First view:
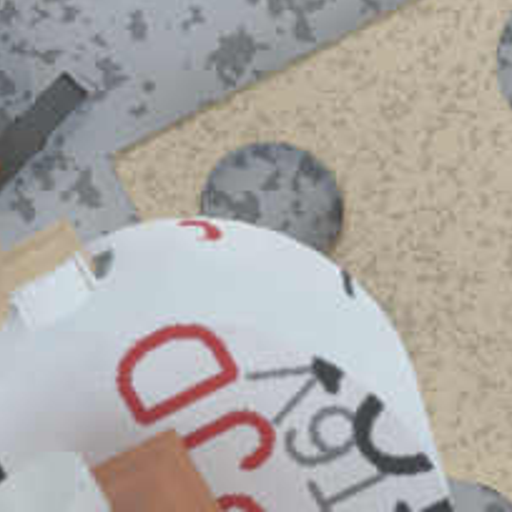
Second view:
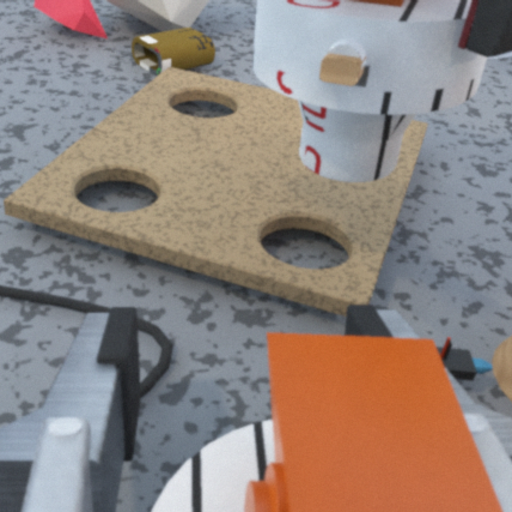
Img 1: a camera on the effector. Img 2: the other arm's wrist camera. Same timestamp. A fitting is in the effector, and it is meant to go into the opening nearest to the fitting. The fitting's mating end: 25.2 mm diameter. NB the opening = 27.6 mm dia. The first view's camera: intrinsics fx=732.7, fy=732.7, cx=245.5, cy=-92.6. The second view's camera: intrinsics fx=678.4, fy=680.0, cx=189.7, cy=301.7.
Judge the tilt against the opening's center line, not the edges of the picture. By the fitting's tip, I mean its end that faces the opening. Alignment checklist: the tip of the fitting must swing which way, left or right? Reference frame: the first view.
right
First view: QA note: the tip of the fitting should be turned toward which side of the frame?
Right
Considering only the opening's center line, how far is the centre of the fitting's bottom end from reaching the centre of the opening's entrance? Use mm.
29.0 mm
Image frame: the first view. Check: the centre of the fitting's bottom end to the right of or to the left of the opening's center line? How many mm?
7.4 mm left
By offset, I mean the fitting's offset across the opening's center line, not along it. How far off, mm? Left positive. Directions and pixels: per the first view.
7.4 mm
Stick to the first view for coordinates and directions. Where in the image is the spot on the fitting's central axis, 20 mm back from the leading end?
[200, 411]
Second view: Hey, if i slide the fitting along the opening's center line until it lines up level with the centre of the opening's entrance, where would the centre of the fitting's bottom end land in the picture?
[326, 250]
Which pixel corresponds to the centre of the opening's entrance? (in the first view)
[271, 215]
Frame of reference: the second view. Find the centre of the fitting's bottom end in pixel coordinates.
[346, 160]
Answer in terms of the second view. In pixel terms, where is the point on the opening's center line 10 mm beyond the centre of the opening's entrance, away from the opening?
[312, 209]
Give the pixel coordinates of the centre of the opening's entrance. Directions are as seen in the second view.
[306, 238]
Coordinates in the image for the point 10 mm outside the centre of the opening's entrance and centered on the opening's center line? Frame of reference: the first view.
[268, 243]
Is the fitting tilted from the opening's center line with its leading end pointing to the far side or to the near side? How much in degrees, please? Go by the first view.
1° to the far side
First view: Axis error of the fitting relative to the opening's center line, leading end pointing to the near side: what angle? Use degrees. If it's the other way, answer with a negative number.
-1
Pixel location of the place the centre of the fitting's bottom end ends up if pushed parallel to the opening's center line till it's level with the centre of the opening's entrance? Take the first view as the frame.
[231, 215]
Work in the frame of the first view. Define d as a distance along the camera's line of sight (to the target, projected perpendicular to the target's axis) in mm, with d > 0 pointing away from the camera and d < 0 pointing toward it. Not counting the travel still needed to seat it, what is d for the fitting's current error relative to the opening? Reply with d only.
1.4
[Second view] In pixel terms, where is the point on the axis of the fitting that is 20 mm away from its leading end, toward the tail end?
[360, 85]
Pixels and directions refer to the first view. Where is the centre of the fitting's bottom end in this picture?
[212, 311]
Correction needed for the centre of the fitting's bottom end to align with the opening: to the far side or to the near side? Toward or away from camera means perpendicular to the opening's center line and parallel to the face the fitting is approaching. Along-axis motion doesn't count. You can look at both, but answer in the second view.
Far side
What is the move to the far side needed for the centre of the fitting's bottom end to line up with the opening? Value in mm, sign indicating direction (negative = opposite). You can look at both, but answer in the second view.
4.2
